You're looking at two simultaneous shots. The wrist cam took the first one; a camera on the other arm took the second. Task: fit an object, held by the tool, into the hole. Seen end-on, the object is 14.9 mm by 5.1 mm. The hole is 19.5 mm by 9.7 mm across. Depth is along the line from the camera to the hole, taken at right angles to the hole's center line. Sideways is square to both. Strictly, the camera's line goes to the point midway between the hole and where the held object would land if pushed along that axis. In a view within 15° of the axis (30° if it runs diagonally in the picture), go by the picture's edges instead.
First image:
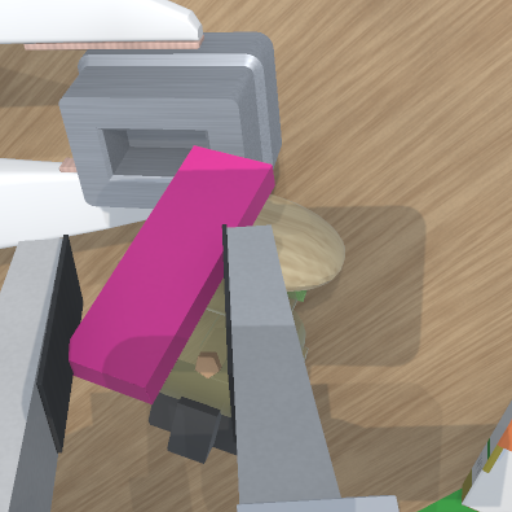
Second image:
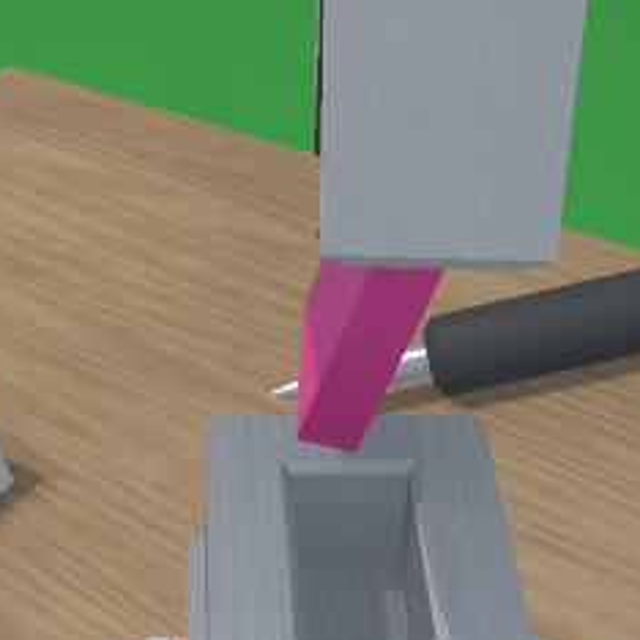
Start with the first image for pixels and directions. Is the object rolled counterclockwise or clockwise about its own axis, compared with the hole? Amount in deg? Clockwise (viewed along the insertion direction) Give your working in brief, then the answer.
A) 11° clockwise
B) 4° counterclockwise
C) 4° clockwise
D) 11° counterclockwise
Across its tip, its midline runs from (196, 155) to (273, 174)
Matched to the hole, that would run from (197, 157) to (273, 173)
So it's rolled about 4° clockwise
=> C

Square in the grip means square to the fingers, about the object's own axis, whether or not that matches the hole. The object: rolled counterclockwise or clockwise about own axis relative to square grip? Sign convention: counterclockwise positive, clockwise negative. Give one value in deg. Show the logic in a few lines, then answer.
Across its tip, its midline runs from (196, 155) to (273, 174)
Square in the fingers, that would run from (196, 152) to (274, 177)
So it's rolled about 6° counterclockwise
=> 6

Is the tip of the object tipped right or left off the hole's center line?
right

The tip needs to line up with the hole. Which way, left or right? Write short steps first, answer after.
Tip at (234, 165), hole at (156, 156)
Gap along the axis ≈ 4.4 mm
Pushed straight in, it lands at (240, 151)
Its miss has a component of 73.5 px right
Scale that way ≈ 5.61 px/mm
Offset = 73.5 / 5.61 = 13.1 mm
=> left

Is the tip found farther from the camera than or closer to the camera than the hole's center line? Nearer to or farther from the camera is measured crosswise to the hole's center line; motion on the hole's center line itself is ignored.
closer

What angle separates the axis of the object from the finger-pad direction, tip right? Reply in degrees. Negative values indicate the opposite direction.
28

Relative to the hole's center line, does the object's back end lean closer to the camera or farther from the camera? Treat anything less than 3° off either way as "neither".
farther

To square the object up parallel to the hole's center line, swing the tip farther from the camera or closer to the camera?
farther

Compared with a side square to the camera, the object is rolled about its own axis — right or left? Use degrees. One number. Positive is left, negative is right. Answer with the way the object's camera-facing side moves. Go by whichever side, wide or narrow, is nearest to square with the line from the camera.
28

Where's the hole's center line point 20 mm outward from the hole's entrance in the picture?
(120, 221)

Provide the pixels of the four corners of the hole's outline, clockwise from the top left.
(100, 131), (203, 134), (211, 180), (111, 177)

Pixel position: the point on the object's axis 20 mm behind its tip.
(182, 251)

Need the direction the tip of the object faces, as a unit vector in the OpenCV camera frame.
[0.43, -0.78, 0.46]

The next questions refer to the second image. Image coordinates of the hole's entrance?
(359, 544)

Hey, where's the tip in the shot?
(328, 377)

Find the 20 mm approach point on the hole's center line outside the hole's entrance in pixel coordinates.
(376, 329)

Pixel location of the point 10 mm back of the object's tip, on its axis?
(364, 297)

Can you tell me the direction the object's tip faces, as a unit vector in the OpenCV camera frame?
[-0.22, 0.64, 0.73]

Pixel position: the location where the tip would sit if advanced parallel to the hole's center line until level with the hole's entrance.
(325, 419)

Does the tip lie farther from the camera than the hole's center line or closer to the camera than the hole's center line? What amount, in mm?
15.7 mm farther

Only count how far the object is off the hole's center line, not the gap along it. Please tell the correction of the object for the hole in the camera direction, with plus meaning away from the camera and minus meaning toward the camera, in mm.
-15.7 mm
